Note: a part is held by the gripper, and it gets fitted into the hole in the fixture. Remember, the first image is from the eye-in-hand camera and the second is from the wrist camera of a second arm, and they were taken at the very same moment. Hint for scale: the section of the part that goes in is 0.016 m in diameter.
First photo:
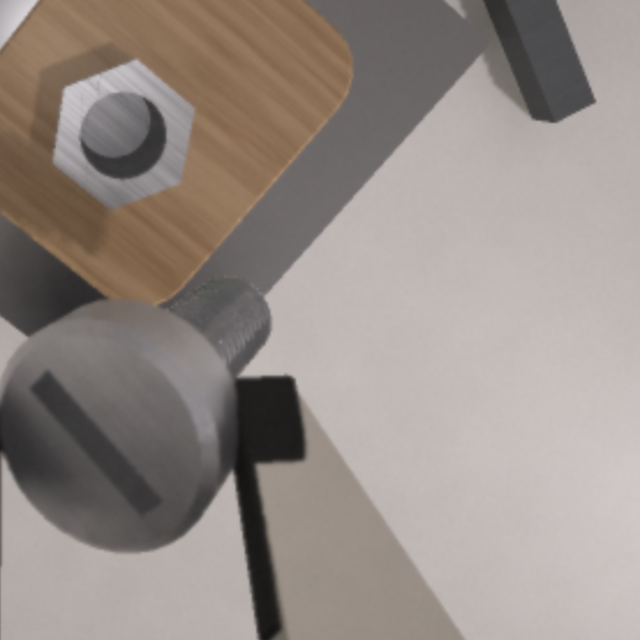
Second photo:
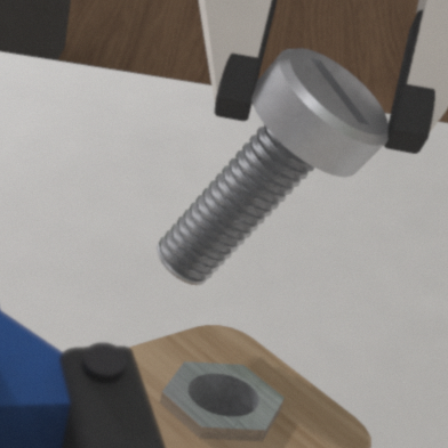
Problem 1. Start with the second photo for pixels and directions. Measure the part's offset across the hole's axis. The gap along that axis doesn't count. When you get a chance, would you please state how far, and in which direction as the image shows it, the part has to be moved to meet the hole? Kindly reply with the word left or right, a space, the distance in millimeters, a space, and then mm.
right 17 mm
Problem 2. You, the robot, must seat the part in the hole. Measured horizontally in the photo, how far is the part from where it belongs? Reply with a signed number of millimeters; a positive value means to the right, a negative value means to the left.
-17 mm
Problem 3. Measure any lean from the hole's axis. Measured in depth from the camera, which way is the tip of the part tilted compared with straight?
Away from the camera
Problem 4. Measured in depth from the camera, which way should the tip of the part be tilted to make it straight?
Toward the camera
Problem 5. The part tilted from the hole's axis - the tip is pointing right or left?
left
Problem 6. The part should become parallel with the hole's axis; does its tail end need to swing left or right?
left
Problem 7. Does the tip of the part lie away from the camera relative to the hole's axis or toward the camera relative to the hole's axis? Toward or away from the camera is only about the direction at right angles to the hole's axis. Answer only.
away
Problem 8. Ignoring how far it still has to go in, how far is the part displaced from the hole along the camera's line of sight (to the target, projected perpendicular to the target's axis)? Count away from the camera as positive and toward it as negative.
+33 mm
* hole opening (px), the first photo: (123, 136)
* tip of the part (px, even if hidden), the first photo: (230, 316)
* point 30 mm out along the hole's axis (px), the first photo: (136, 156)
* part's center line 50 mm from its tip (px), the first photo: (122, 417)
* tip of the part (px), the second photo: (181, 262)
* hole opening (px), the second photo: (223, 394)
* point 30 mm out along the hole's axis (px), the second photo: (249, 286)
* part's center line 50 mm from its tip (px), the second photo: (313, 118)
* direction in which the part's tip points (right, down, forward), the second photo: [-0.48, 0.61, 0.63]
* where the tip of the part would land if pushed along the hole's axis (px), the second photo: (171, 307)
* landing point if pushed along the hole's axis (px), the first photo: (217, 295)
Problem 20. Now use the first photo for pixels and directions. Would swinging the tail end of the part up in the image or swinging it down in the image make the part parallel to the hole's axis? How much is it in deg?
down, 1°
